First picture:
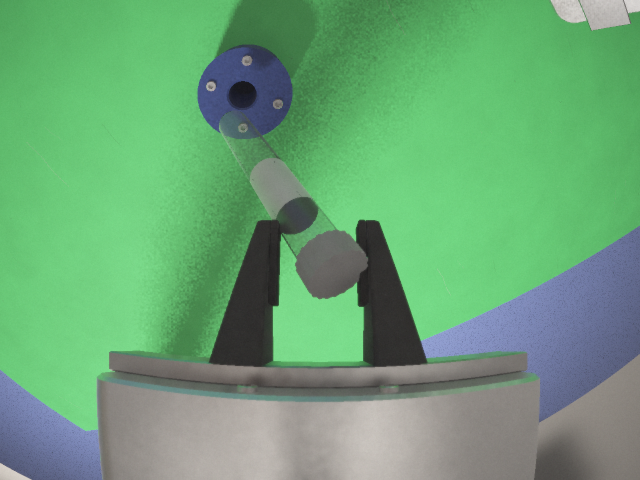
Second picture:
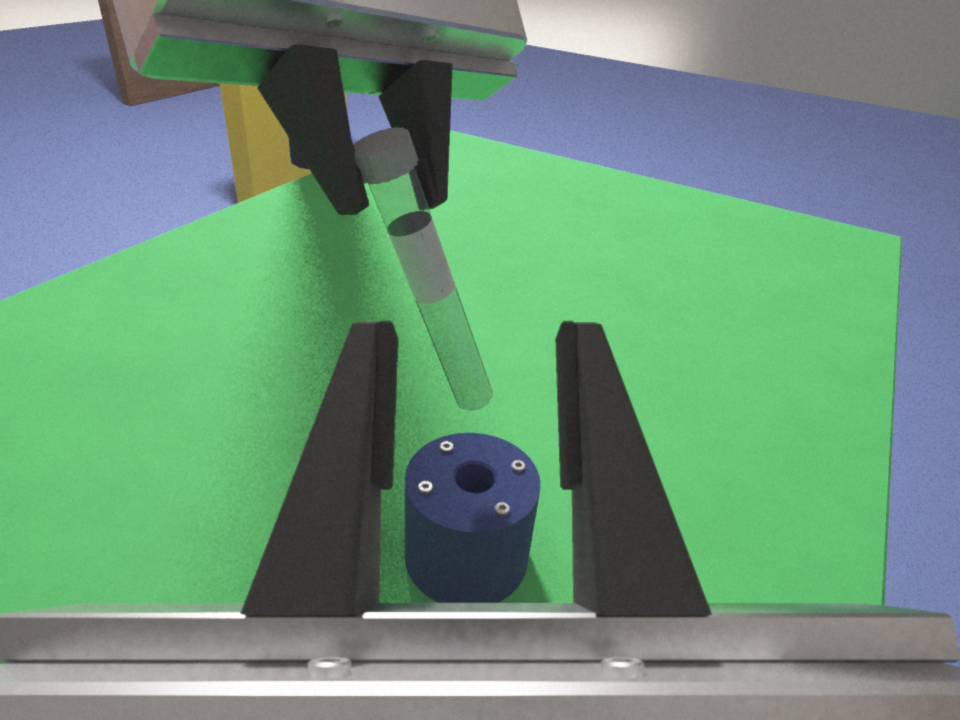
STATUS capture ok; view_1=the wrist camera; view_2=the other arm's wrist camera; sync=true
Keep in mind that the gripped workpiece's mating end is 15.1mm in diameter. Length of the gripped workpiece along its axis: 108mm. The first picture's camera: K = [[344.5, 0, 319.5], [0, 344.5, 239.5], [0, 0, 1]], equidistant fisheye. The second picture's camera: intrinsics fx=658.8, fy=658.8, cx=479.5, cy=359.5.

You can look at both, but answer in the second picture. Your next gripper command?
Tilt the gripped workpiece's back end 18° to the right and 6° further from the camera, pivoting on its tip. Shift the gripped workpiece 2.6 mm to the right and 8.7 mm nearer to the camera. Then guide it straight in.
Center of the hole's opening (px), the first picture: (242, 94)
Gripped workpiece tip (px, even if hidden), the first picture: (232, 123)
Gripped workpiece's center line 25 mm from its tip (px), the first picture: (247, 144)
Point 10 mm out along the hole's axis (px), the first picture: (241, 98)
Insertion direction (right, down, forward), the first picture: [-0.17, -0.57, 0.81]
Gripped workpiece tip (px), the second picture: (475, 397)
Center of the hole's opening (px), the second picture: (474, 476)
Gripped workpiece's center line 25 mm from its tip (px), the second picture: (457, 351)
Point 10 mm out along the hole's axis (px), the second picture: (476, 459)
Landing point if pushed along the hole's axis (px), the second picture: (470, 461)
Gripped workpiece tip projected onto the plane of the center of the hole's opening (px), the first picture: (236, 108)

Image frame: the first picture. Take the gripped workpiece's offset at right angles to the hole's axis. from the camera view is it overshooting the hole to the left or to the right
to the left

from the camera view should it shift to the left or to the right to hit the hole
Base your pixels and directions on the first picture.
to the right
